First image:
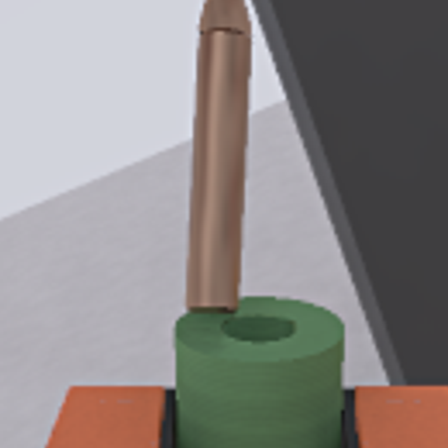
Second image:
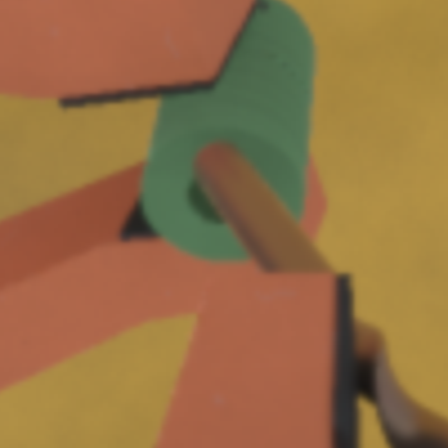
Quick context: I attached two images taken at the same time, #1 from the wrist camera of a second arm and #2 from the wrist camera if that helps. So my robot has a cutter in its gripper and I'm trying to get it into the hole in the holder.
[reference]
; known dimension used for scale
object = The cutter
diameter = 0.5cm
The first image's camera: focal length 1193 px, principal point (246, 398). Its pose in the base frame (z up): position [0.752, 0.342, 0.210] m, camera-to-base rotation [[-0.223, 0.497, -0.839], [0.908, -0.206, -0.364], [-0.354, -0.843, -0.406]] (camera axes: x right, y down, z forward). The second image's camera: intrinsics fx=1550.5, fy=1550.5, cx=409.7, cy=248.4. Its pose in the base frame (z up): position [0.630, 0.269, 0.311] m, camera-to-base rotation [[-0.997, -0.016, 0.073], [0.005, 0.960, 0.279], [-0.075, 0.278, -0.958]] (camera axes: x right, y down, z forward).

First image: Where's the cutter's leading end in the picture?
(211, 313)

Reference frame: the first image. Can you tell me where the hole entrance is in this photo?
(259, 327)

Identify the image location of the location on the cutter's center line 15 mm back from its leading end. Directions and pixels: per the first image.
(219, 148)

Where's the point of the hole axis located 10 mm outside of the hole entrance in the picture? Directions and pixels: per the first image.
(259, 220)

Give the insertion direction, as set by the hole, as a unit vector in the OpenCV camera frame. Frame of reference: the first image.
[0.00, 0.90, 0.44]

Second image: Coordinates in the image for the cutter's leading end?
(216, 163)

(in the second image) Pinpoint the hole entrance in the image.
(223, 197)

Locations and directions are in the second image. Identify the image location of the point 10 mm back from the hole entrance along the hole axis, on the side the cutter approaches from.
(213, 260)

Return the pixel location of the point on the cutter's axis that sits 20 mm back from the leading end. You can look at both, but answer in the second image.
(297, 271)

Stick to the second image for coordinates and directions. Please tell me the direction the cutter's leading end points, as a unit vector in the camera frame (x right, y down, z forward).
[-0.43, -0.49, 0.76]

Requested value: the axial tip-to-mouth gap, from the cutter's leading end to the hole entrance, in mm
1

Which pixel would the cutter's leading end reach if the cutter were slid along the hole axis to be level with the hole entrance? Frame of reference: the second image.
(217, 157)

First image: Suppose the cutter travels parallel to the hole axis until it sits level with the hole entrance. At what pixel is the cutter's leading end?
(211, 323)

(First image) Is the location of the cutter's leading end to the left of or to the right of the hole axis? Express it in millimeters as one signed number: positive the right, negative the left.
-4

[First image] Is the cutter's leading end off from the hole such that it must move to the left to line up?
no

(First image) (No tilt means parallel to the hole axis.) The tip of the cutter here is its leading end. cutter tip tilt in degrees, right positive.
-3

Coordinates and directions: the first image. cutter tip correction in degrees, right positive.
3

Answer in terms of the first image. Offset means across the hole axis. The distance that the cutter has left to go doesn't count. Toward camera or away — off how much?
1 mm away from the camera.

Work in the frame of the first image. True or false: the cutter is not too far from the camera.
False

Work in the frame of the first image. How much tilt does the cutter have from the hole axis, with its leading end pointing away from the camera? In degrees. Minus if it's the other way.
-25
